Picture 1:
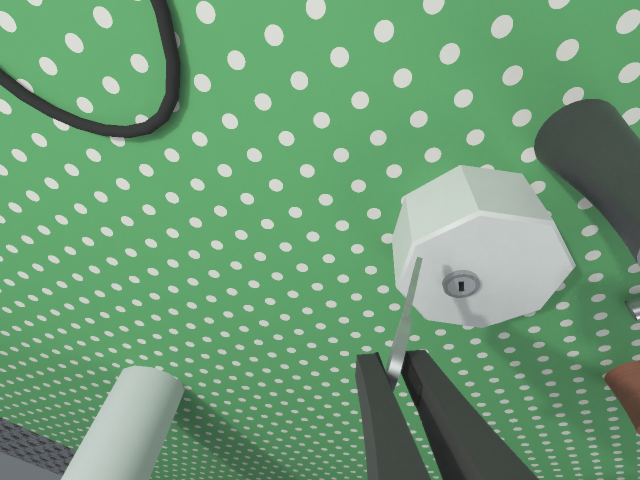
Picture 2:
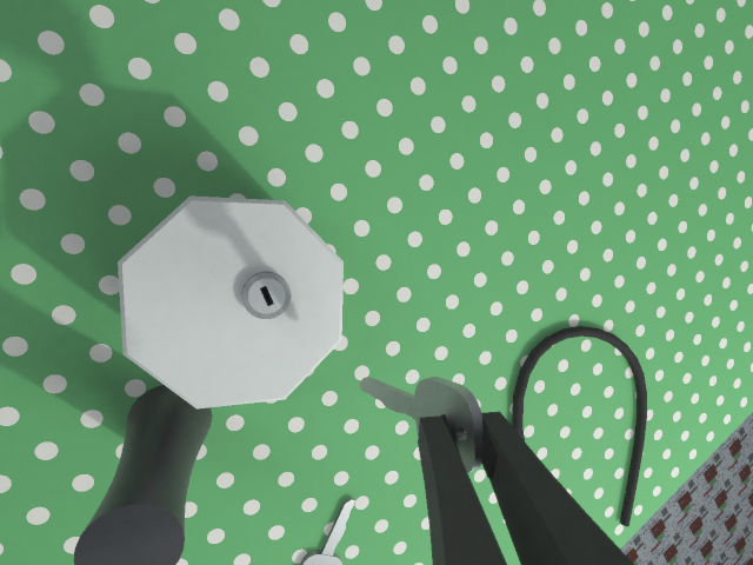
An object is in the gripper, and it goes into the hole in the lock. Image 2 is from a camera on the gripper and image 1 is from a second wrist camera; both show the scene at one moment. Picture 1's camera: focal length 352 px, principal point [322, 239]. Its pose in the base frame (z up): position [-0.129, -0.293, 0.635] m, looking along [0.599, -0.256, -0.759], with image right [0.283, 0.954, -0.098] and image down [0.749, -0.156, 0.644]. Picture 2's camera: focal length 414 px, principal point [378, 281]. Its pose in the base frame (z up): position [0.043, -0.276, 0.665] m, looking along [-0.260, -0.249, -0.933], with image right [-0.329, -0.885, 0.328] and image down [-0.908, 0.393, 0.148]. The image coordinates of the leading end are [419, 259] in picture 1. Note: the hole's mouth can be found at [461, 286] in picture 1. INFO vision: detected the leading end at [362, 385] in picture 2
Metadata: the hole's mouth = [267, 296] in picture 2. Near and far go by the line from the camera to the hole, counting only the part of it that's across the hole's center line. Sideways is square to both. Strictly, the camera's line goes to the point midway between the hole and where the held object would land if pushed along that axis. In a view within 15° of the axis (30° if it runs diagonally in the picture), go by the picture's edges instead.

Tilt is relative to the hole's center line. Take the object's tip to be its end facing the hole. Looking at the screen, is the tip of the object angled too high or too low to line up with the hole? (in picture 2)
Too low

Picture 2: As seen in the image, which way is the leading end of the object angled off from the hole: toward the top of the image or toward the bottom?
bottom

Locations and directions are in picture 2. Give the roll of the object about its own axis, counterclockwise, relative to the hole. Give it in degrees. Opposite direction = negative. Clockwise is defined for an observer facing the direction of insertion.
-19

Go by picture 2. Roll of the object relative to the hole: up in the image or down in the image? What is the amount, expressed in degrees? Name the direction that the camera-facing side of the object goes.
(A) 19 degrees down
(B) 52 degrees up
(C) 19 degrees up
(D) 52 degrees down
C

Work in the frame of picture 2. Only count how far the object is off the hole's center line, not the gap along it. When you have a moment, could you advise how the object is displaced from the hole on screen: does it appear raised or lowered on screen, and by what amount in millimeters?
Lowered, 31.0 mm

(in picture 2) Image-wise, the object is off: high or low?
Low

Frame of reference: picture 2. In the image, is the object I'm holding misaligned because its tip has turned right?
No

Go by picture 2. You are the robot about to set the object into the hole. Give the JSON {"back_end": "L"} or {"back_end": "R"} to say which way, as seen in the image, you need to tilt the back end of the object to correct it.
{"back_end": "L"}
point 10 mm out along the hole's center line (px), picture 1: [465, 302]
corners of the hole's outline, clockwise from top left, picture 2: [259, 288], [266, 285], [274, 303], [267, 306]
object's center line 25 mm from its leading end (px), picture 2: [404, 404]
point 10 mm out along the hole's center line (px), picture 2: [269, 301]
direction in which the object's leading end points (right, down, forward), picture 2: [-0.55, -0.03, 0.83]
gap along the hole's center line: 0.0180 m
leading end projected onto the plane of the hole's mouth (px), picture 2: [349, 367]
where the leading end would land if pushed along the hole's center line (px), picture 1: [414, 230]
